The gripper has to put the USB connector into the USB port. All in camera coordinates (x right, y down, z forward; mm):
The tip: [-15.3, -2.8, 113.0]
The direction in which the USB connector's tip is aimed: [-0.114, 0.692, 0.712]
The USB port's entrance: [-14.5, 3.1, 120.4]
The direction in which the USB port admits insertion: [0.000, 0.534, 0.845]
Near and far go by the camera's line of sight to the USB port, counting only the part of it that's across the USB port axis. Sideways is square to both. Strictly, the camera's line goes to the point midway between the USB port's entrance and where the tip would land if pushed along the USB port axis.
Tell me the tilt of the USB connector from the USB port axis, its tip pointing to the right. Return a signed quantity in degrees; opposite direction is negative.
-9
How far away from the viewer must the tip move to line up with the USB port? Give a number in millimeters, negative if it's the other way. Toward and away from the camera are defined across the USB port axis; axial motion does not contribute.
-1.2
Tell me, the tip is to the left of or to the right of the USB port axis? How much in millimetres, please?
0.5 mm left
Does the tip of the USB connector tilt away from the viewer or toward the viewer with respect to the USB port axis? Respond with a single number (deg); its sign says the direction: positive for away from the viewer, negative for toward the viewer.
-10
